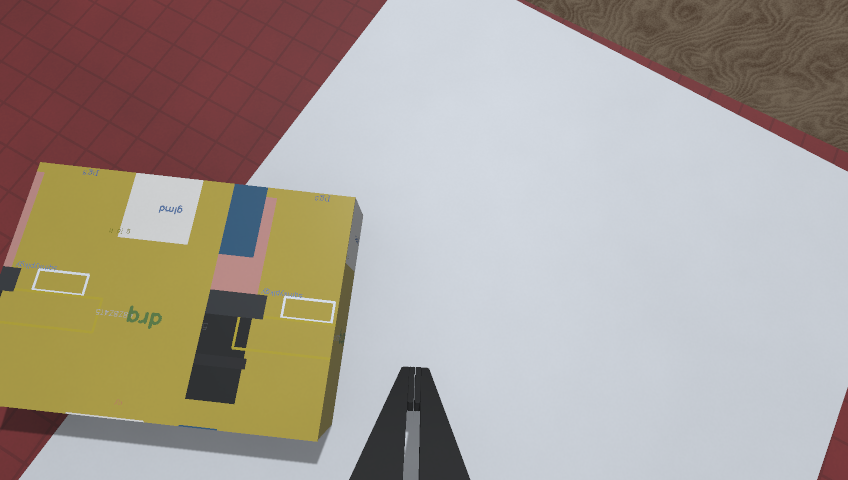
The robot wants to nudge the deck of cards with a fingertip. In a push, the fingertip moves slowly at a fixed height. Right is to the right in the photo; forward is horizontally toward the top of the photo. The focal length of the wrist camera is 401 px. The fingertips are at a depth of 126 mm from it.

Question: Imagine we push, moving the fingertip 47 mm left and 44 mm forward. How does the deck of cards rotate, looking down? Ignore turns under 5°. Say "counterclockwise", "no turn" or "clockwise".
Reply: counterclockwise
